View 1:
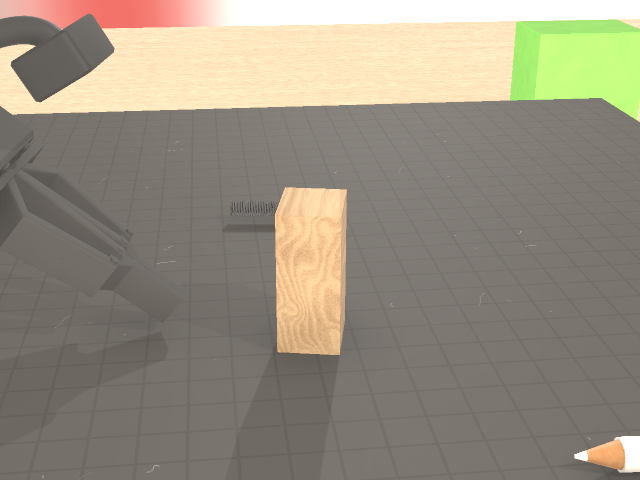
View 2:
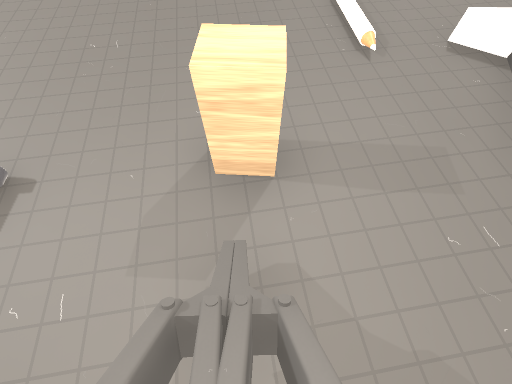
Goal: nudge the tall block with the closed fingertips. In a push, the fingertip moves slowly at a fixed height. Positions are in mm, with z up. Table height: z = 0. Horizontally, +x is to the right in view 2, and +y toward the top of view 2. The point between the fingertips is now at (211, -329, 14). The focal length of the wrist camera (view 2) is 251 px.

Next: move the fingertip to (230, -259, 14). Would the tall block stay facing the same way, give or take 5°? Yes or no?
No

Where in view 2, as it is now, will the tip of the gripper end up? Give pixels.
(268, 152)

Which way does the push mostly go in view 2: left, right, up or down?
up
